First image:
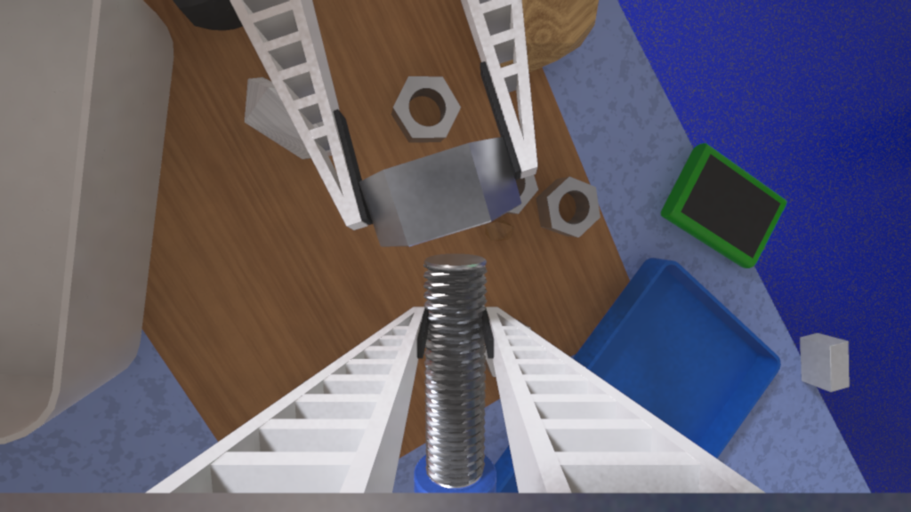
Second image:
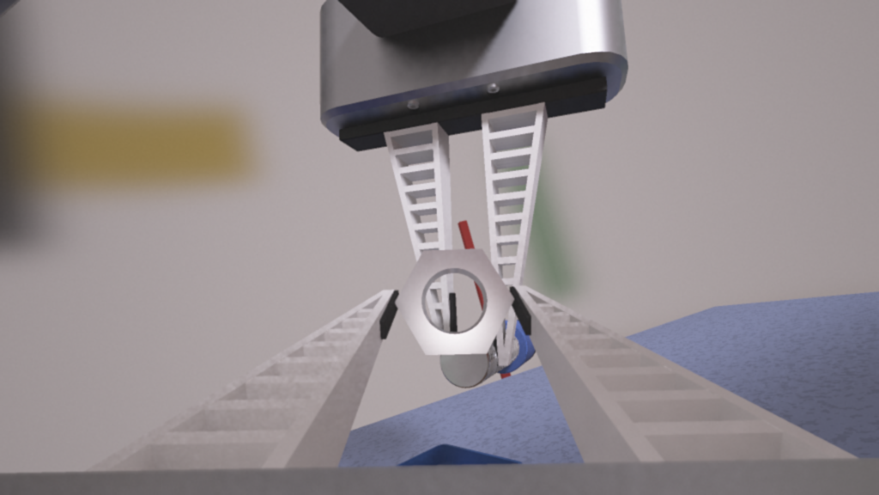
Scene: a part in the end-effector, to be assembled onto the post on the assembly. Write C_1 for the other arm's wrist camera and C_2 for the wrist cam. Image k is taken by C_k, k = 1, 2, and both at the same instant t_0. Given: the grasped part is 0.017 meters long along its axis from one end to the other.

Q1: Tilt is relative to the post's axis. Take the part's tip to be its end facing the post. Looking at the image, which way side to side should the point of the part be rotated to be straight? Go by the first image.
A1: Left
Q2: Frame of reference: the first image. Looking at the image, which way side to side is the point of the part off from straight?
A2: Right
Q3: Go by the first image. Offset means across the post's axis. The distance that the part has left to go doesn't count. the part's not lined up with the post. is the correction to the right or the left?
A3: to the right
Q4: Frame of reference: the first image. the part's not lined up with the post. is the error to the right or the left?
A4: to the left
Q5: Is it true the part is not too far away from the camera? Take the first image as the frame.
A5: Yes
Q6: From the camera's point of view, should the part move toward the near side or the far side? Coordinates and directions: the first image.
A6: Toward the far side.
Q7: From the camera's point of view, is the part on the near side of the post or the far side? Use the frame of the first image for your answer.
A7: The near side.
